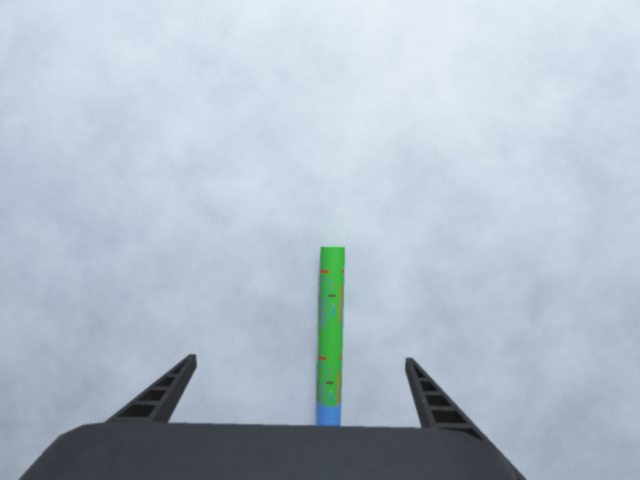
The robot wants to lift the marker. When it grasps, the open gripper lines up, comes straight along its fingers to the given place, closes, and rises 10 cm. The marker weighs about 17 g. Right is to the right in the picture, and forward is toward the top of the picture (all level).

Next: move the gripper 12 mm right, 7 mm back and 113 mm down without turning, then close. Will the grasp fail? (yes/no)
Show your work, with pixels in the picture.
Open fingertips: (273, 316) and (388, 318)
Their height above the table: 7 mm
Way in: clear.
The fingers overlap it by 10 mm from their tips.
Width at the pads: 15 mm
Once gripped, the pads press on it head-on.
Weight: about 17 g
Center of mass: (330, 355)
The pads can hold that.
Answer: no

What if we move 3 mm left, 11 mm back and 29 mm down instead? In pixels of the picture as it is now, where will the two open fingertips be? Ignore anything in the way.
(212, 365) and (384, 367)

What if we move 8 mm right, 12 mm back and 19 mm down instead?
(231, 375) and (415, 378)

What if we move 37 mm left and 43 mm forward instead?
(95, 241) and (301, 243)
